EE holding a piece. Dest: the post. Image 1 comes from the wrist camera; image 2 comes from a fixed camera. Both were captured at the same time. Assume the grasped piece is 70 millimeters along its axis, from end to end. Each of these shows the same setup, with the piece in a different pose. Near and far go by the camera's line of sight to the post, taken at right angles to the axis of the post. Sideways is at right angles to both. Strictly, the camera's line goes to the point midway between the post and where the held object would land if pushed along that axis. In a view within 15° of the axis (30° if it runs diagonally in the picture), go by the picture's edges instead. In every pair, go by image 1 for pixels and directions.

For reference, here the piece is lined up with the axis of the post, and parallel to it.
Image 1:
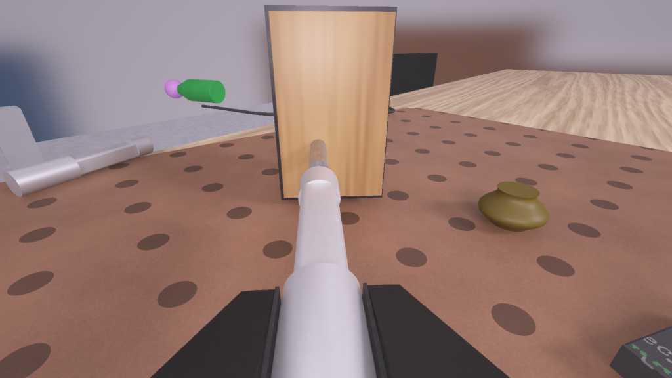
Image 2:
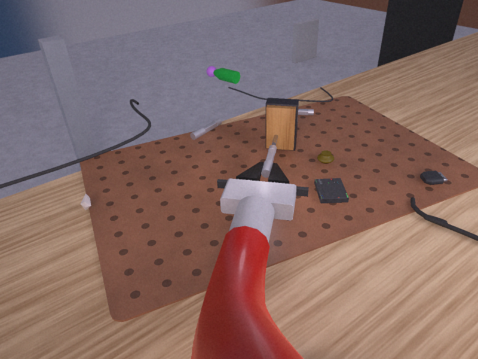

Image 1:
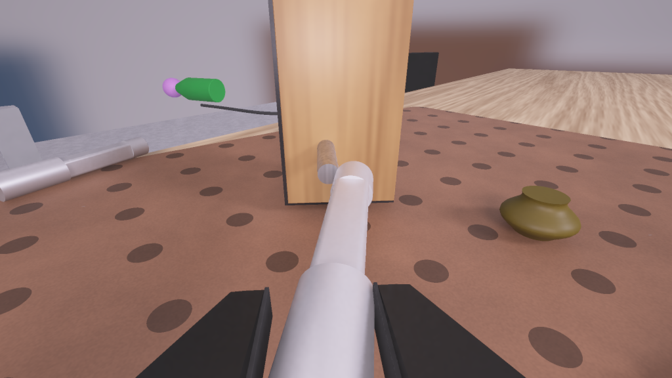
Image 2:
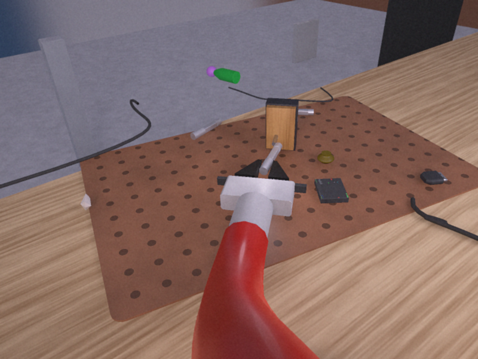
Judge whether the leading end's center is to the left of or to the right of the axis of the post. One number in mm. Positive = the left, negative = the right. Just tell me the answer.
-7.2
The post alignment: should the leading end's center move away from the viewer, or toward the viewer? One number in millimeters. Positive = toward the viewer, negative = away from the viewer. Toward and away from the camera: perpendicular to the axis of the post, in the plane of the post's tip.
+2.5
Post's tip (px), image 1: [328, 174]
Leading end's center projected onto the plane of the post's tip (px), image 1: [353, 176]
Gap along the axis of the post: 1.2 mm

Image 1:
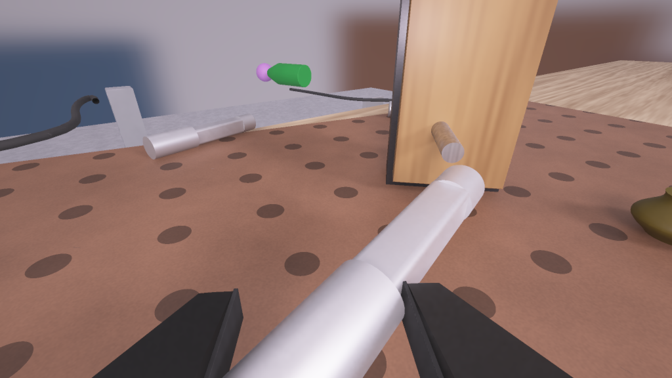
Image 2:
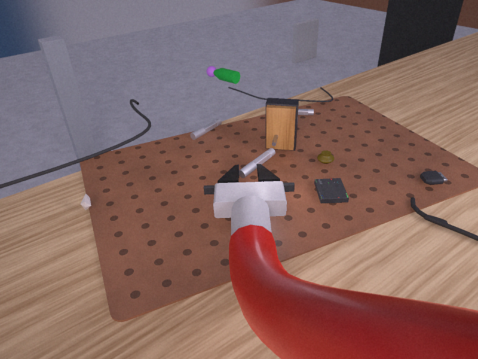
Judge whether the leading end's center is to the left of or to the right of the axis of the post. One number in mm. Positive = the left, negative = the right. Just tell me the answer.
+1.8
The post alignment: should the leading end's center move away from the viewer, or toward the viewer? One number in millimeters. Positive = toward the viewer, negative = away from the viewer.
+2.7
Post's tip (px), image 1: [452, 153]
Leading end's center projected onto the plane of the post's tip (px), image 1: [450, 162]
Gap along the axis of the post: 15.5 mm

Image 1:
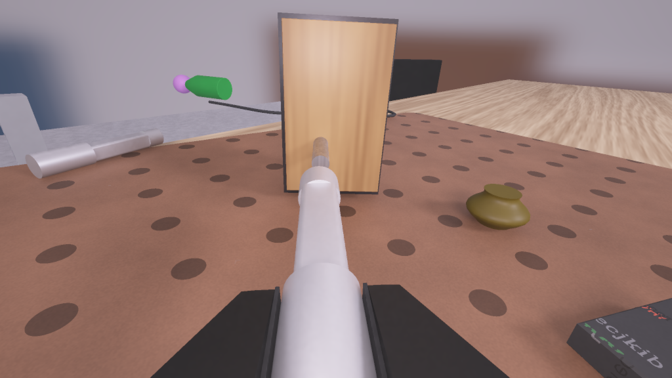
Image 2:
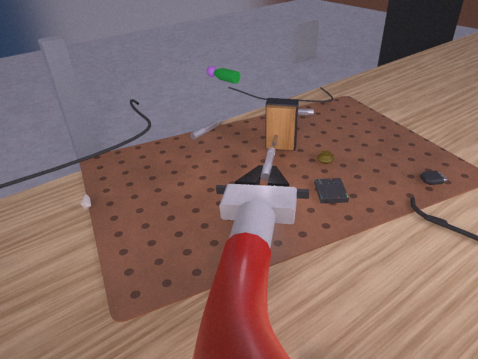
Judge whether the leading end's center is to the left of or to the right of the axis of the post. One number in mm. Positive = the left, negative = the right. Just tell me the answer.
+0.4
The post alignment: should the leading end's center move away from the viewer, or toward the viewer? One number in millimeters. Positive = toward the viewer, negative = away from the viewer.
-1.7
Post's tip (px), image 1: [320, 164]
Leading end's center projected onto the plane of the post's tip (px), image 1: [319, 159]
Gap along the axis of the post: 21.2 mm

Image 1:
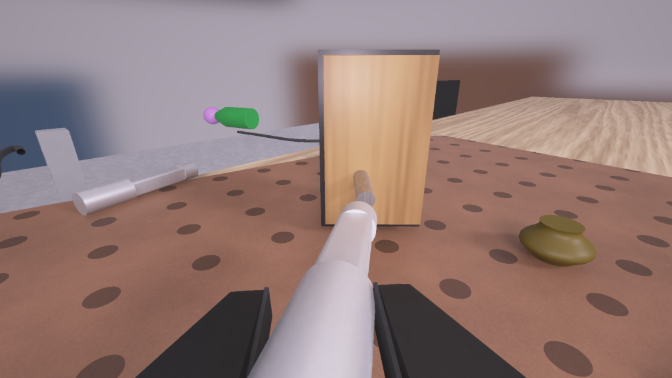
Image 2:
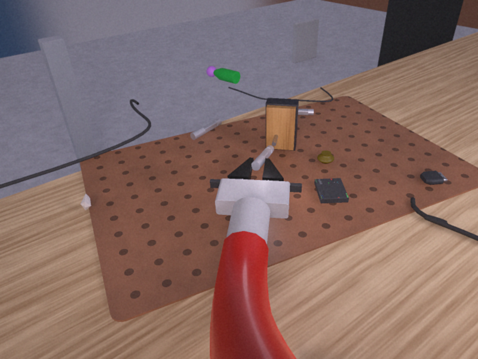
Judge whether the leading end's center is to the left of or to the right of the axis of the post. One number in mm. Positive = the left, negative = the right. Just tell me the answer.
+3.5
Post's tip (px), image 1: [365, 200]
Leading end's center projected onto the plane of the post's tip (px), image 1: [356, 201]
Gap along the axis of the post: 13.2 mm

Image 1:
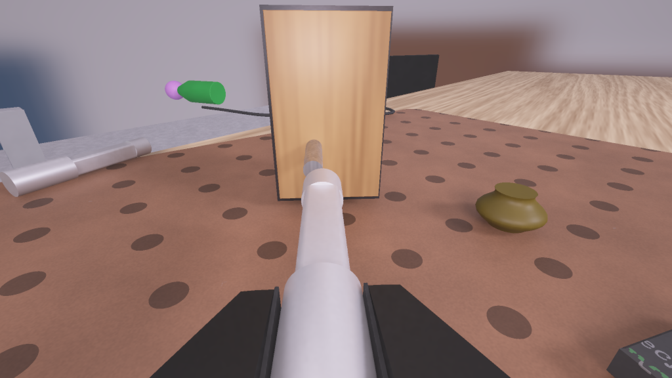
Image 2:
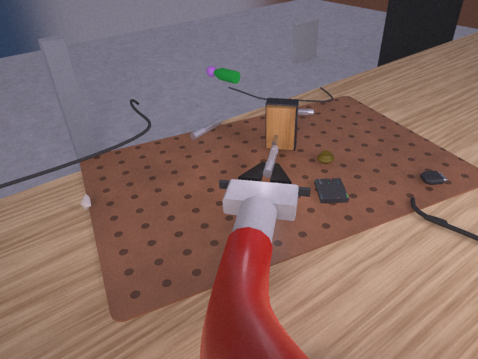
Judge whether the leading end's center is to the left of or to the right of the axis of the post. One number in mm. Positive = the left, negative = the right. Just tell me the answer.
-2.9
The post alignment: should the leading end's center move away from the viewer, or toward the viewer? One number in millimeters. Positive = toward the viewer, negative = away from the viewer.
+1.0
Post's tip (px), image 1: [313, 170]
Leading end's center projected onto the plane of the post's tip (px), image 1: [321, 173]
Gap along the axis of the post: 10.1 mm
